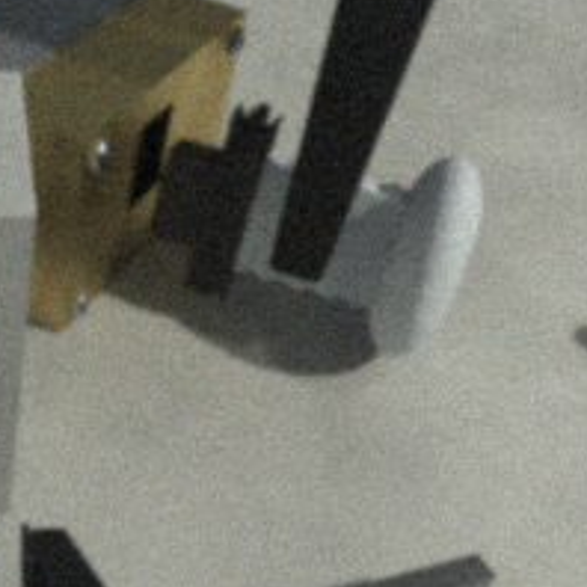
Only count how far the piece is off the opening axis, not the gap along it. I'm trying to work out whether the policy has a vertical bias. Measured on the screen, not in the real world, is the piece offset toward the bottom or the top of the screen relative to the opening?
Bottom
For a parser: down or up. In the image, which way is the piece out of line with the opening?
down
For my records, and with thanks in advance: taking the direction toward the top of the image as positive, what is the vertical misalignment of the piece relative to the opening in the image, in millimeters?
-4.9 mm
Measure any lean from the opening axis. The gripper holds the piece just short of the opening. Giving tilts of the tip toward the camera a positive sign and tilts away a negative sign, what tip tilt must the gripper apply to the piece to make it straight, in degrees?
-11°
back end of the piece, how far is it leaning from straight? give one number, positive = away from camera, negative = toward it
+11°
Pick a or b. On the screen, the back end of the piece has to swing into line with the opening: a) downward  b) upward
a
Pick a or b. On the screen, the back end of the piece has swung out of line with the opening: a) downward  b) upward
b
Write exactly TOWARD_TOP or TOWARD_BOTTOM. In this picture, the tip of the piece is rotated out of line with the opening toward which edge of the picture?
TOWARD_BOTTOM
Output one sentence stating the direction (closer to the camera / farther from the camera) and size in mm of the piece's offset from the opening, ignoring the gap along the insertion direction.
The piece is 3.5 mm farther from the camera.
